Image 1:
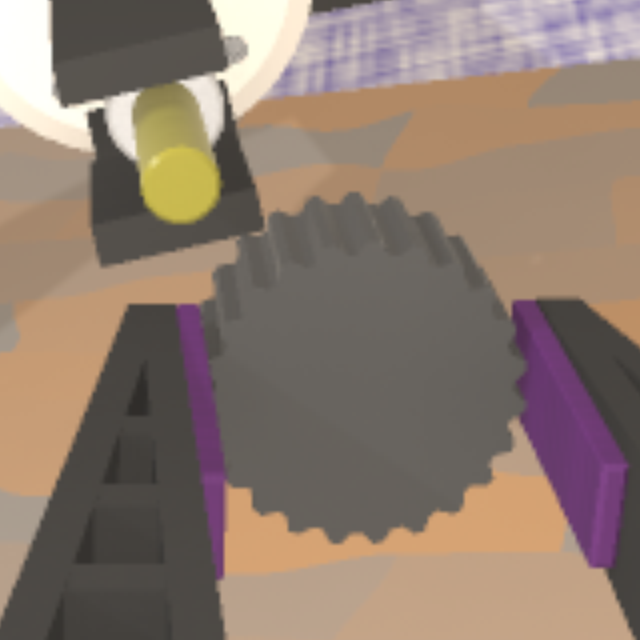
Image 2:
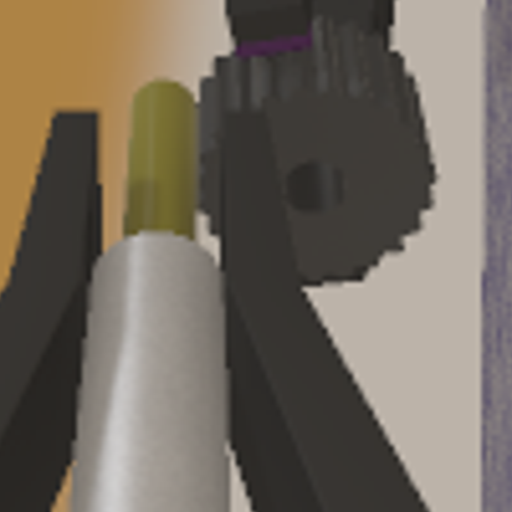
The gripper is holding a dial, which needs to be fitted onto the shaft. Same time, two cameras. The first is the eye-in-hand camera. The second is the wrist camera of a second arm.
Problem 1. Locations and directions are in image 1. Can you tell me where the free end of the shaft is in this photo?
(181, 186)
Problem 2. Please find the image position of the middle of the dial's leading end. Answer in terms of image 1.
(347, 336)
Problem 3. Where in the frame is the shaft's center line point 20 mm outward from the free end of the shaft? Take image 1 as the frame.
(193, 245)
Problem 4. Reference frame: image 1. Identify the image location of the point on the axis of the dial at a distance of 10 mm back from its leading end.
(358, 372)
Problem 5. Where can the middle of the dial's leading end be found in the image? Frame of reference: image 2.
(315, 187)
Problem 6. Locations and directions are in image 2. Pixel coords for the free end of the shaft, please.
(163, 104)
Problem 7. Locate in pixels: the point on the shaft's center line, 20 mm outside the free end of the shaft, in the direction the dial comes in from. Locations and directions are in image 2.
(166, 22)
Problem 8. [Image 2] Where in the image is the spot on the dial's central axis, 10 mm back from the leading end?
(310, 140)
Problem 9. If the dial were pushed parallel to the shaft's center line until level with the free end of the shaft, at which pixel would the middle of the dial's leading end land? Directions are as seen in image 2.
(315, 192)
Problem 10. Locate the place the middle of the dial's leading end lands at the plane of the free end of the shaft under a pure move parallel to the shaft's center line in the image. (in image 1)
(345, 333)
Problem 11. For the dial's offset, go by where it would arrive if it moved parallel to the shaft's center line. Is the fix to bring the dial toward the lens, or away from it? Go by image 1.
Toward the lens, 21 mm.
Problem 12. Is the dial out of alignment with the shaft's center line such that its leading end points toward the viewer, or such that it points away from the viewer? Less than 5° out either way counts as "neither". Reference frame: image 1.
neither
